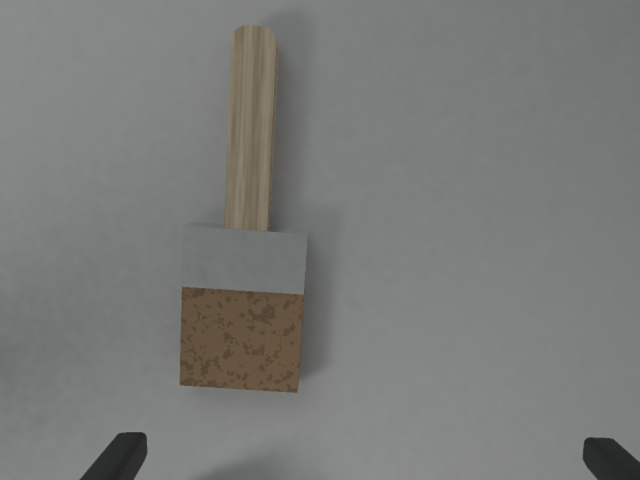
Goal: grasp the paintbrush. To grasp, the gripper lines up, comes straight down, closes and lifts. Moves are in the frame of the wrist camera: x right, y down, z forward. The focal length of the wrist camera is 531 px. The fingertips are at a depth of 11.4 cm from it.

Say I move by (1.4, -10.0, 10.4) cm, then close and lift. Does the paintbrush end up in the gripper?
No.

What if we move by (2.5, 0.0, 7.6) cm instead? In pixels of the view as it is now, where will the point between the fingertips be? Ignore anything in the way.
(415, 364)
